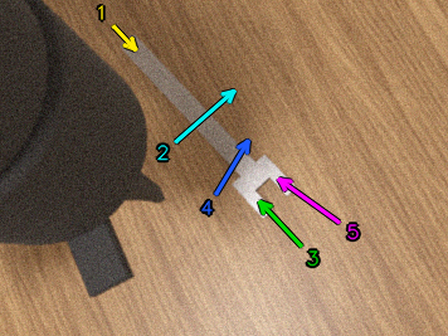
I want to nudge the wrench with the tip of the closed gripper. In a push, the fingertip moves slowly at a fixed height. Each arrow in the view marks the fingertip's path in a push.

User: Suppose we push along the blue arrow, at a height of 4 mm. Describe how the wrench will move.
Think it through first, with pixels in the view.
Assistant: The push goes from (216, 193) to (248, 141).
In the view, it goes mostly up.
The center of mass is at (208, 127).
The push's line passes right of the center of mass.
Pushing up, right of the center of mass, turns it counterclockwise.
Answer: It slides, and turns counterclockwise by about 15° (seen from above).
